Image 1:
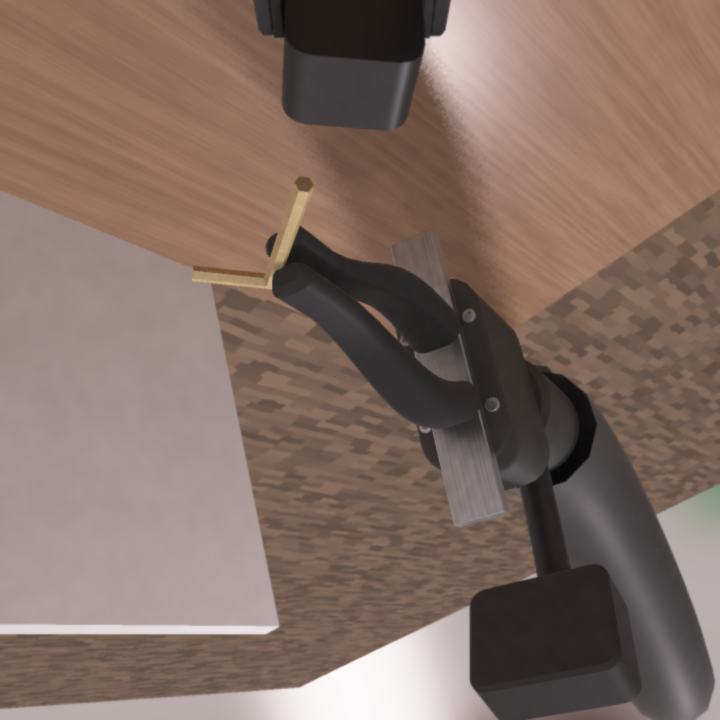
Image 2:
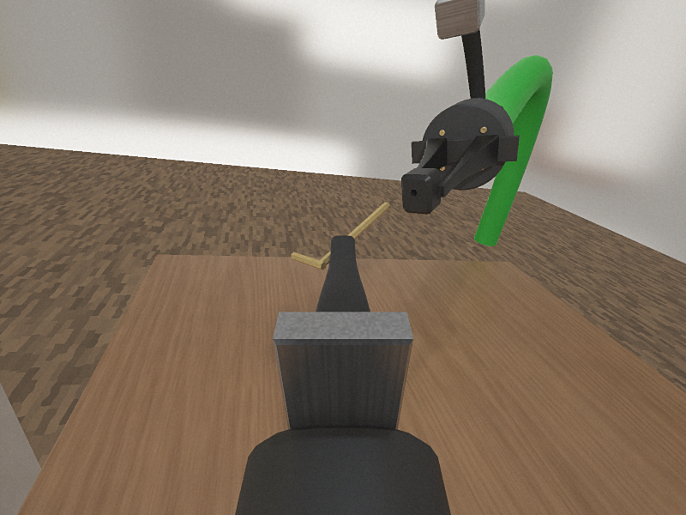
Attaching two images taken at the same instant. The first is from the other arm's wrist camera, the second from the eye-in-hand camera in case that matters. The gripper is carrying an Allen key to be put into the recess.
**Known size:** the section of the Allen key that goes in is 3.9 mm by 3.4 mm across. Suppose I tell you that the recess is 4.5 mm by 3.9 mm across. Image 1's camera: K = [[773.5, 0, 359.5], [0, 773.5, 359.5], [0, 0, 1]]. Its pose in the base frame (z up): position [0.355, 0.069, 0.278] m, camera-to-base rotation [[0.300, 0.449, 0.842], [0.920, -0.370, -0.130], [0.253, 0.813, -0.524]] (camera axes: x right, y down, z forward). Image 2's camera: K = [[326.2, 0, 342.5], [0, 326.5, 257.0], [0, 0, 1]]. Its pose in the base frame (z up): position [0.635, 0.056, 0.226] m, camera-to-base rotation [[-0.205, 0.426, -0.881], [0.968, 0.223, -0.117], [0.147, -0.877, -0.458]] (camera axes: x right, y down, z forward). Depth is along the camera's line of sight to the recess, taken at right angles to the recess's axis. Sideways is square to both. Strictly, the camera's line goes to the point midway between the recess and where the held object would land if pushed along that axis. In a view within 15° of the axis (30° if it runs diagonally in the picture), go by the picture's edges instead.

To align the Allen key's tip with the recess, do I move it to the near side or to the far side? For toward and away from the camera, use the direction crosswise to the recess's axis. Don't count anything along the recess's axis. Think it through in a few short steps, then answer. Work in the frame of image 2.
Image 2: leading end at x=387, y=204, recess at x=413, y=192
Image 1: leading end at x=304, y=184, recess at x=340, y=86
Let g be the gap along the axis, d the offset away from image 2's camera, and s the offset downward in image 2
s ≈ -3.4 mm
In image 2 it looks 15.3 mm out along the axis: 0.51 g + 0.86 d + 0.01 s = 15.3
In image 1 it looks 18.1 mm out along the axis: 0.69 g - 0.36 d - 0.62 s = 18.1
Solving: g = 24.8 mm, d = 3.1 mm
Answer: Near side
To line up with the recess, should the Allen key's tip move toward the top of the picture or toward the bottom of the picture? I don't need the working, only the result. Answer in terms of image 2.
Down
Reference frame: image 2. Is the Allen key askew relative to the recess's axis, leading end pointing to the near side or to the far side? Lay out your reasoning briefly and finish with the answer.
Leading end at x=387, y=204
50 mm back along its center line: x=328, y=257
If it were straight, that would be at x=332, y=243
The difference has a component of 13.8 px to the far side
At about 1.44 px/mm, that's 13.8 / 1.44 = 9.6 mm
Its tail end leans asin(9.6 / 50) = 11° that way, so its leading end points to the near side
Answer: Near side
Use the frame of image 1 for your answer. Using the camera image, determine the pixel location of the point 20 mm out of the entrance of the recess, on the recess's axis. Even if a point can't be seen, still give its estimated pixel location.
x=330, y=166
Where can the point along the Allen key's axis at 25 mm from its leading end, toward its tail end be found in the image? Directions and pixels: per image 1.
x=286, y=235
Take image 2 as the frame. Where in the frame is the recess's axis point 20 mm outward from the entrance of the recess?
x=398, y=204
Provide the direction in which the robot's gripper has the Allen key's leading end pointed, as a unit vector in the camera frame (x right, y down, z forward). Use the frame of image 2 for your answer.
[0.62, -0.58, 0.52]
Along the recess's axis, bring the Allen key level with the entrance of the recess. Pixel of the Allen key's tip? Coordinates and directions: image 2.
x=406, y=190
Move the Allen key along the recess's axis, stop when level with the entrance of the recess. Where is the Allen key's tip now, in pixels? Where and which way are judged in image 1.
x=312, y=88
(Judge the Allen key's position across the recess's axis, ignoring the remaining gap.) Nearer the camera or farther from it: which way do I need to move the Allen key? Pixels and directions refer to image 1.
Farther from it.
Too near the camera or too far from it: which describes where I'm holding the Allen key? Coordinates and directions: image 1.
Too near the camera.
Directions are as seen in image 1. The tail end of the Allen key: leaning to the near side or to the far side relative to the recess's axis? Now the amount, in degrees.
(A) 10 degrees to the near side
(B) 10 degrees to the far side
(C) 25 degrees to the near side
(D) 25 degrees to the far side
B
